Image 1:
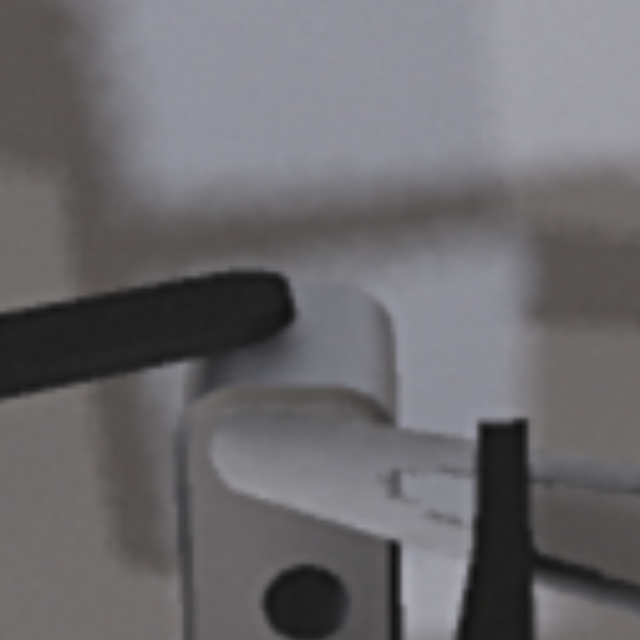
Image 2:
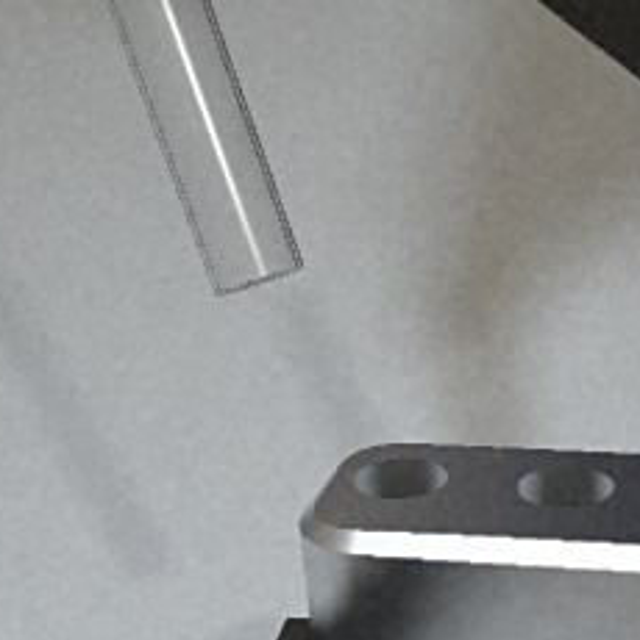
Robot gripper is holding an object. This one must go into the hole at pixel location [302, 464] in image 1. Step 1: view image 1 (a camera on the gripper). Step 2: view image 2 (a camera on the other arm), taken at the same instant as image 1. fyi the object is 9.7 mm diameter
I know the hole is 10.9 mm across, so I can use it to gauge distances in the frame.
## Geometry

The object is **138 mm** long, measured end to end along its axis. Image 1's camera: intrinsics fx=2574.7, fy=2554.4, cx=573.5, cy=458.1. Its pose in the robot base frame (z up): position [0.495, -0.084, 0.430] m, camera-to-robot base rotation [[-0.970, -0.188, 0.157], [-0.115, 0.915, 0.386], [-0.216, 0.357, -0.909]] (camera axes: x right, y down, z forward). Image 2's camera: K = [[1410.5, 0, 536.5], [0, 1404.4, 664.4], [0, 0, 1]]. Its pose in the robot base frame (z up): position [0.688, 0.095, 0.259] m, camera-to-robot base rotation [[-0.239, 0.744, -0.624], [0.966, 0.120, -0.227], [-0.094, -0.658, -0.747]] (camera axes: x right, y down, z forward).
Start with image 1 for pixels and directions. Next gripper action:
Swing the object's back end 12° left and 21° to the far side, pivoting on its tip. Move the object 6 mm right and 12 mm to the far side. Then guide it straight in.
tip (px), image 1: (254, 450)
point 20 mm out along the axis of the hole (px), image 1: (299, 533)
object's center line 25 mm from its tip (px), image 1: (303, 461)
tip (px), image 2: (260, 281)
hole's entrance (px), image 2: (400, 478)
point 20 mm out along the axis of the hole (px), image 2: (386, 306)
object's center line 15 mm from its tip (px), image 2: (207, 136)
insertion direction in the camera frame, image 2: [0.02, 0.85, 0.53]
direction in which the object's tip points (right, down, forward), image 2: [0.31, 0.92, 0.23]
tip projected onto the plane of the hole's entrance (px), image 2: (286, 489)
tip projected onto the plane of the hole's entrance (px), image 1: (261, 372)
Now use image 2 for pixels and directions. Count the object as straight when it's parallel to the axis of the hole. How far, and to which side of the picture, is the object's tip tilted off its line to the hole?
14° to the right
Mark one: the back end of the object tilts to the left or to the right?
left
